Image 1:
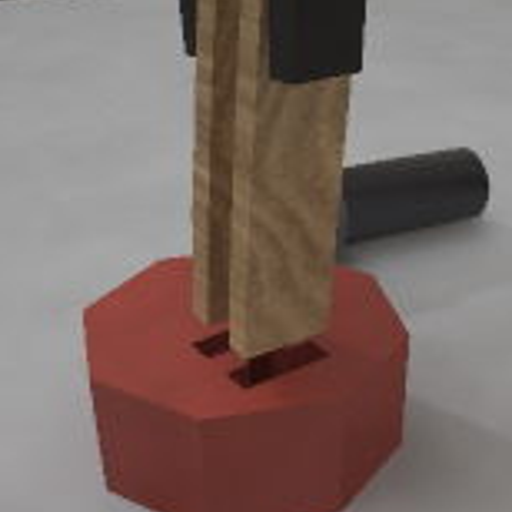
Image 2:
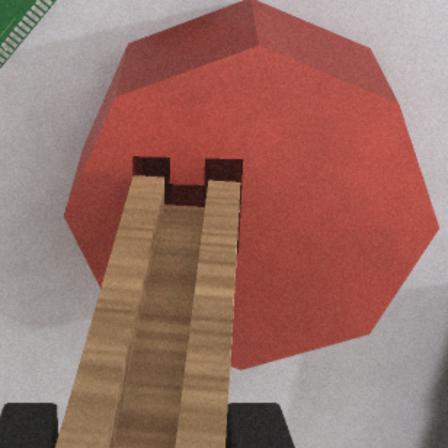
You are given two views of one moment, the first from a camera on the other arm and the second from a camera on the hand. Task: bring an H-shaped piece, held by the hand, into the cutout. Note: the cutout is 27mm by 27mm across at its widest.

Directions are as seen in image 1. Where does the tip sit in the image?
(259, 324)

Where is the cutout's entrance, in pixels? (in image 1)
(259, 349)

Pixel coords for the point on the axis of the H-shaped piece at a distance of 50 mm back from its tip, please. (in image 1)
(267, 146)

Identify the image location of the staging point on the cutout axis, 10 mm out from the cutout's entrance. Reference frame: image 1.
(259, 316)

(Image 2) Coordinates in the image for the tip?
(185, 222)

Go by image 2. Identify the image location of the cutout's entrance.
(186, 206)

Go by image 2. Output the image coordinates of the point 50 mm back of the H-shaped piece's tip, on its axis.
(163, 365)

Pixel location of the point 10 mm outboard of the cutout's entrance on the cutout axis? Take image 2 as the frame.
(185, 227)

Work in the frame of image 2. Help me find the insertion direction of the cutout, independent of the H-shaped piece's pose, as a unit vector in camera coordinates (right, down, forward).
[0.06, -0.40, 0.91]

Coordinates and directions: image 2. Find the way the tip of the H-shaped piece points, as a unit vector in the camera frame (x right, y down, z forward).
[0.13, -0.42, 0.90]

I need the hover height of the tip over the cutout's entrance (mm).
7.5 mm

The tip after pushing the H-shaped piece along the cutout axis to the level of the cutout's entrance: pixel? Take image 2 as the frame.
(186, 206)

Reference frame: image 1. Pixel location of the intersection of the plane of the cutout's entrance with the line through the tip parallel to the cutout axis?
(259, 349)

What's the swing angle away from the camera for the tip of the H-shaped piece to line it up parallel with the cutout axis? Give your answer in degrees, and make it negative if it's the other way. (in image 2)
1

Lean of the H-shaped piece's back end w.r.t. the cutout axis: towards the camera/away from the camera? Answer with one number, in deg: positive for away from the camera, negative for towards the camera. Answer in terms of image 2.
1

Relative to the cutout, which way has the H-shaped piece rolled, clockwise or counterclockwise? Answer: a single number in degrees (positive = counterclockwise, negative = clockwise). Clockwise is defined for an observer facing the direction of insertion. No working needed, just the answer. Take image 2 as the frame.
0

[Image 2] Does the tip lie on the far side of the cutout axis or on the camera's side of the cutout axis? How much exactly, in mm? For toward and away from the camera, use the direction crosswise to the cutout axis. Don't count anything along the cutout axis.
0.0 mm
